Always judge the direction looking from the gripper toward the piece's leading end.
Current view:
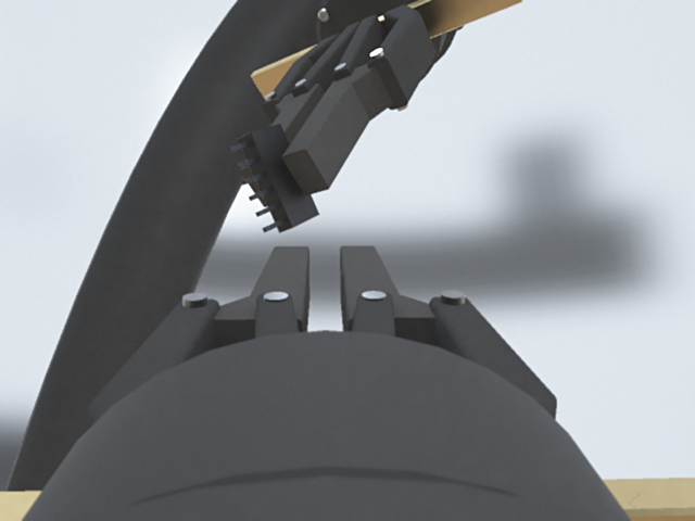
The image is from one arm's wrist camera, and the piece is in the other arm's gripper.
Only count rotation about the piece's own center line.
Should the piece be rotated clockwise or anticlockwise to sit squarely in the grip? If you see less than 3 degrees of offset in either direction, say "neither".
Anticlockwise

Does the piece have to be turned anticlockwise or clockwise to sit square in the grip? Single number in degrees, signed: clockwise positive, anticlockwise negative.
-6
